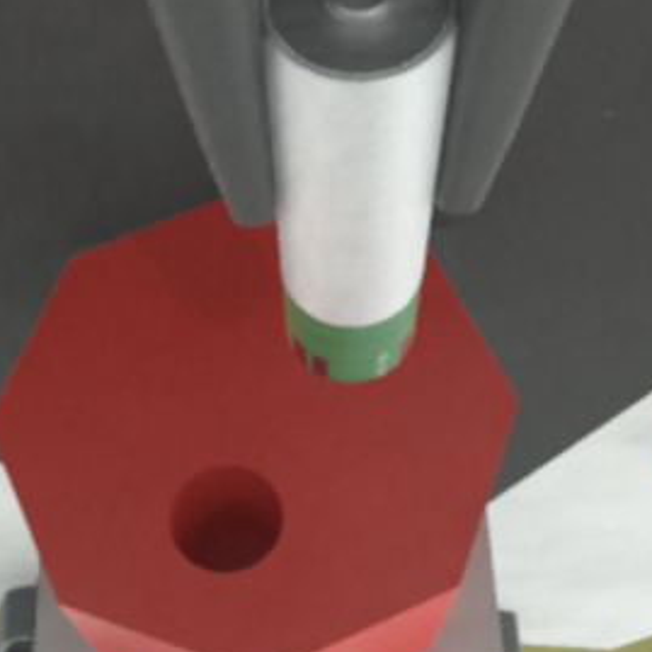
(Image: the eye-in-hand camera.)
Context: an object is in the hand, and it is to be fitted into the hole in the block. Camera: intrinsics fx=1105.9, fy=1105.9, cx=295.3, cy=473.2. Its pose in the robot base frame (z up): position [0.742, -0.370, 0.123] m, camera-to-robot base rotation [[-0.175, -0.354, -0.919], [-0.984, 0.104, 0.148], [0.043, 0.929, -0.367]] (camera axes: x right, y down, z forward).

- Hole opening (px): (226, 517)
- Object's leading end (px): (350, 327)
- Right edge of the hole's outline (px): (283, 514)
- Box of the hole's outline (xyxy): [169, 464, 283, 572]
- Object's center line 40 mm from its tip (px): (356, 93)
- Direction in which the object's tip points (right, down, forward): [0.03, 0.34, 0.94]
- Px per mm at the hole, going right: 7.2
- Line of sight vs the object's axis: 27°
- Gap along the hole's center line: 34 mm
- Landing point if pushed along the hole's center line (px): (341, 445)
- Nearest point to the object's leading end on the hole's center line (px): (204, 414)

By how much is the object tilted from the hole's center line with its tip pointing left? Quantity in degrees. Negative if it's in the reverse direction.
-1

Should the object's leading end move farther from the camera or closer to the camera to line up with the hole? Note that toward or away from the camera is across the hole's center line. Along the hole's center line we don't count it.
Closer

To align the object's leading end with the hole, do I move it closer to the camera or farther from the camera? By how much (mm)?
Closer, 10 mm

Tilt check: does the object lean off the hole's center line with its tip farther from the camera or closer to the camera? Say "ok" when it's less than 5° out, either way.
ok

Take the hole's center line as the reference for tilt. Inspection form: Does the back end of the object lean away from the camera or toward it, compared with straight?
The back end leans 2° toward the camera.

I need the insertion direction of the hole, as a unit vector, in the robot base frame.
[-0.99, 0.17, 0.00]

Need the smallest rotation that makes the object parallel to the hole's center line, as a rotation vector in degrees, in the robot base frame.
[0, 2, -1]

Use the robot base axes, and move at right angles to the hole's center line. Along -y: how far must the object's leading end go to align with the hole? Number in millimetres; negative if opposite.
-16

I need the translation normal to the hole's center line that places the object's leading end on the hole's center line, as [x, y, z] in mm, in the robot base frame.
[2.8, 16.4, 10.1]

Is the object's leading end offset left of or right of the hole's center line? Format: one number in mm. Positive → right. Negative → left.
17

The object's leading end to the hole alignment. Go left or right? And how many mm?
Left, 17 mm
